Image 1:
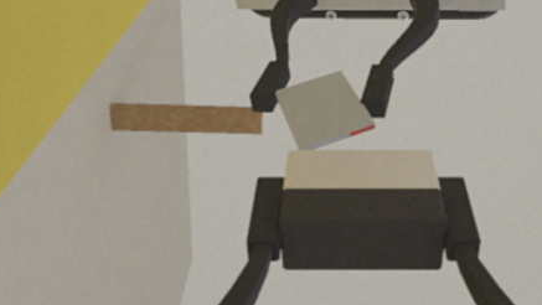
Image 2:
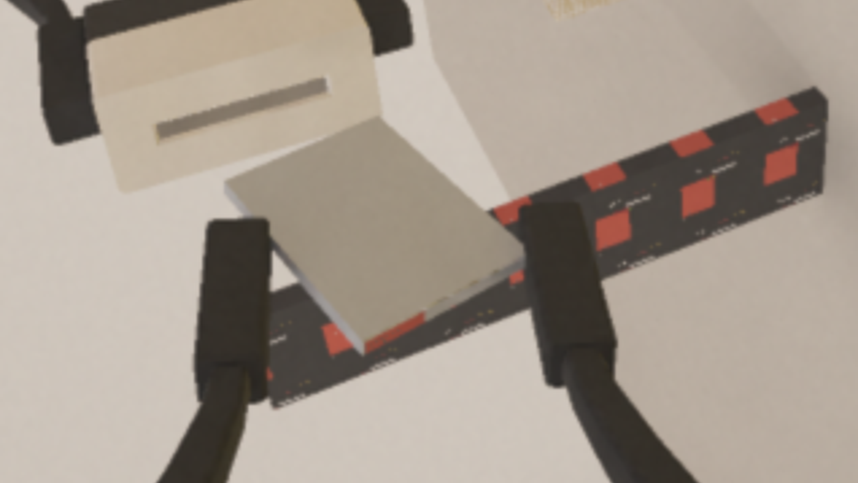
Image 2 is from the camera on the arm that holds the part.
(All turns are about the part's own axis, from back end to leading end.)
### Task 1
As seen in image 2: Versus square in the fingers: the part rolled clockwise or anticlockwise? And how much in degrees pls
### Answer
1° clockwise
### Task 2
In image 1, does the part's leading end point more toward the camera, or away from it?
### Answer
toward
